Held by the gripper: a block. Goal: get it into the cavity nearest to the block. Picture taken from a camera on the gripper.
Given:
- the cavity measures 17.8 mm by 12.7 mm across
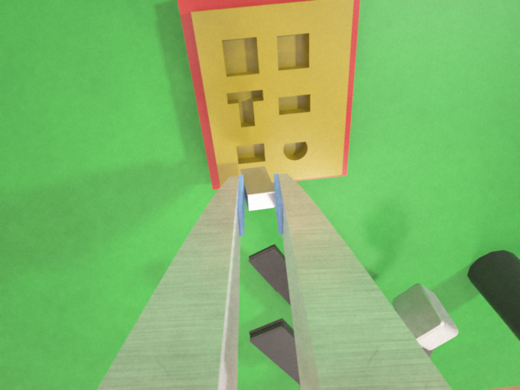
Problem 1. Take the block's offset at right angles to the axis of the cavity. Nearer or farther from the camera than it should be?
farther
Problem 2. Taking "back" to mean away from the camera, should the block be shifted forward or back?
forward
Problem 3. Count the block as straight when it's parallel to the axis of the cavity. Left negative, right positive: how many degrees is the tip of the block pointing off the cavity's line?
-6°
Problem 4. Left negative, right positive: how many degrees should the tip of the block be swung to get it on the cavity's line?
6°
